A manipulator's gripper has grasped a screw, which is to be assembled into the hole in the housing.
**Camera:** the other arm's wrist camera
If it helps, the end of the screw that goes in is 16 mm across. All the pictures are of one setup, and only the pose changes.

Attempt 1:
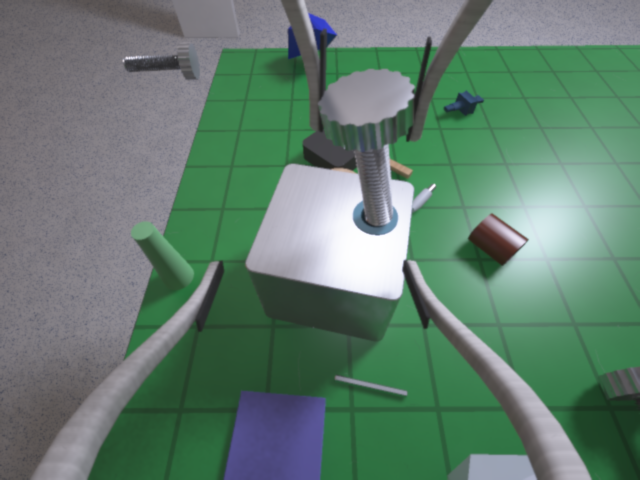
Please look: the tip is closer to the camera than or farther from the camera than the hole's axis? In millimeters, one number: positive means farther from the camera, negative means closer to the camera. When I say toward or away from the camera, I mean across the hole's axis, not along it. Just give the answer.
-1.6
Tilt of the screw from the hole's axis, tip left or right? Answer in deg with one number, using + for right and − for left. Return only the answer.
11
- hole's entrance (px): [375, 215]
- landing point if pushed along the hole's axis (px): [378, 218]

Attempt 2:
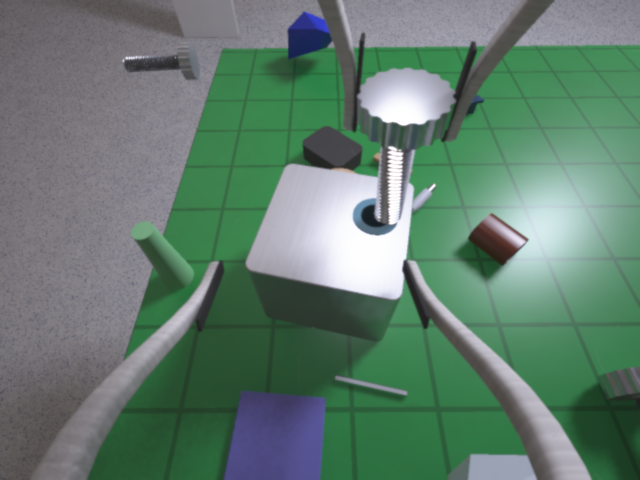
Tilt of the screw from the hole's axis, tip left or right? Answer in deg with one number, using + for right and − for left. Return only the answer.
3
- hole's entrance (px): [375, 215]
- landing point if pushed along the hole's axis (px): [387, 215]

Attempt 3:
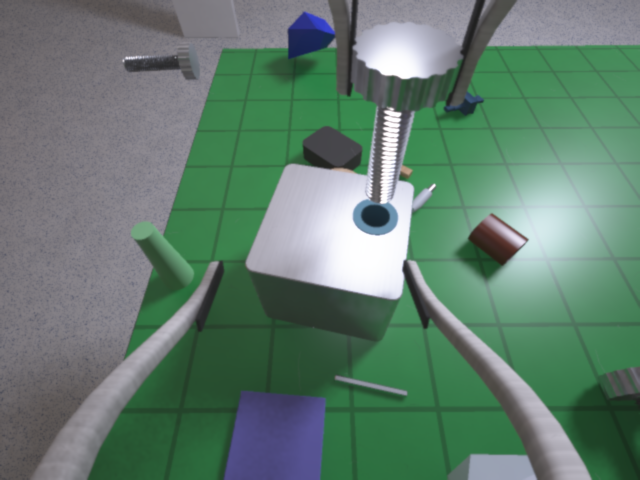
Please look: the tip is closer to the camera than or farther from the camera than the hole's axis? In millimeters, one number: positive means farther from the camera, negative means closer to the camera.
0.0
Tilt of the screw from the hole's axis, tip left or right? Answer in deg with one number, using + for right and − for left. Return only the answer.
0
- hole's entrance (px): [375, 215]
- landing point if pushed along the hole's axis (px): [375, 215]

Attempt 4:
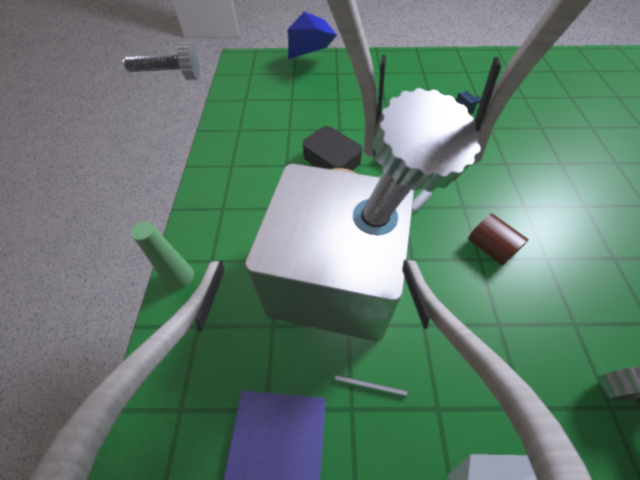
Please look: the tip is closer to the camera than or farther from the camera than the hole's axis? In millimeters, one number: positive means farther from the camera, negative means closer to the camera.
-0.4
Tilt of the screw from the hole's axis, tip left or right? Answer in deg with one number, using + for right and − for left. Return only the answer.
-11
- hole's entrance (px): [375, 215]
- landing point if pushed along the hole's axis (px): [375, 216]
